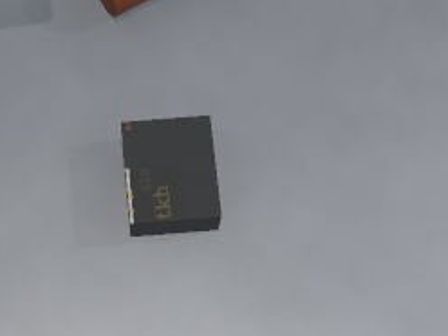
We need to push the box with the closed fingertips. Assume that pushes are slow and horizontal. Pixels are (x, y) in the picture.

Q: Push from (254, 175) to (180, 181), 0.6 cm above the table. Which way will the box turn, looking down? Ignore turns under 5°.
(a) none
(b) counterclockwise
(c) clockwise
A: a
